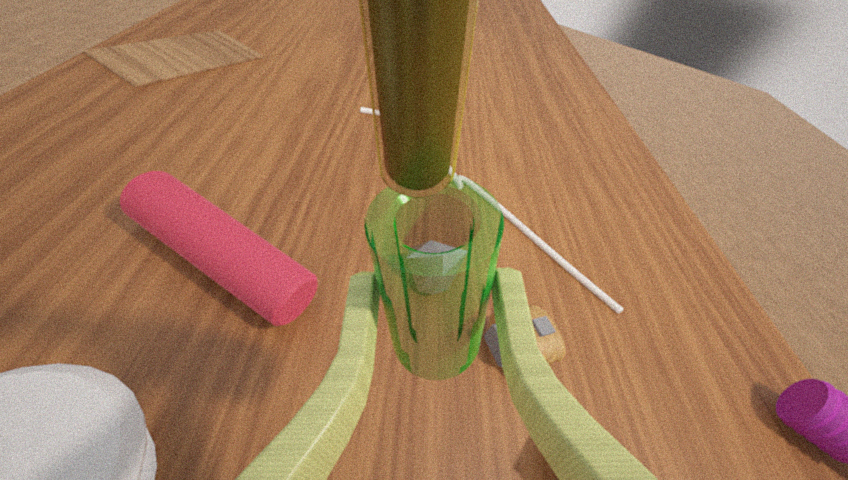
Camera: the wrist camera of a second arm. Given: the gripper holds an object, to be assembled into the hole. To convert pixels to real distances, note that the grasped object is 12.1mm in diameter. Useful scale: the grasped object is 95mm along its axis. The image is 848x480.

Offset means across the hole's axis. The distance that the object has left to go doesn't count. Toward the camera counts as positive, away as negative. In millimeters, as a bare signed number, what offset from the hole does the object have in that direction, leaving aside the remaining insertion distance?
-2.3
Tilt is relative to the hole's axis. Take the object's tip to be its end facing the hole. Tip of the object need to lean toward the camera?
Yes
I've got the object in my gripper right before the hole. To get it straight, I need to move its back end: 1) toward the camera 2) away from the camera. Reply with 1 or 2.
2
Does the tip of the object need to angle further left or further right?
Further right
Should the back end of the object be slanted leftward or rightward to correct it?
It should be slanted leftward.
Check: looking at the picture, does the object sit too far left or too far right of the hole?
Too far left
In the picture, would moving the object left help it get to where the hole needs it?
No
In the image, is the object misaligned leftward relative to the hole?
Yes
